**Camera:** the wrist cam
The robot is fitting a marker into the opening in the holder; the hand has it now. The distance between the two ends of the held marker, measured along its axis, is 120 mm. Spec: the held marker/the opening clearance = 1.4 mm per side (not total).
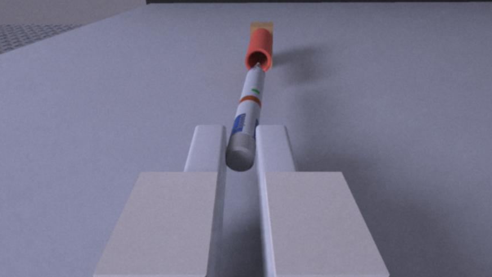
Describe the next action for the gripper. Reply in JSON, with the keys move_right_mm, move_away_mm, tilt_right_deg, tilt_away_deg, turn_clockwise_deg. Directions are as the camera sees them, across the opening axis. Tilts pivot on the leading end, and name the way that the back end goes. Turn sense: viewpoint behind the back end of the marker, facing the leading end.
{"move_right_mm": -0.6, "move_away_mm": -0.1, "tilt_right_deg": 1, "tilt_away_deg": -1, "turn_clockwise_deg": 0}
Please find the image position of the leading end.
(258, 63)
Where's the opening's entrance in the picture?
(258, 61)
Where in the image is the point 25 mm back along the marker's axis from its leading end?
(256, 75)
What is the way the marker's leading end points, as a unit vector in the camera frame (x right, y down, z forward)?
[0.11, -0.48, 0.87]
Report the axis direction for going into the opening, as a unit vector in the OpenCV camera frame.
[0.09, -0.47, 0.88]
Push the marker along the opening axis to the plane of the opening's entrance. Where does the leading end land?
(258, 61)
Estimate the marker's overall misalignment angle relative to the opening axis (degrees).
1.2
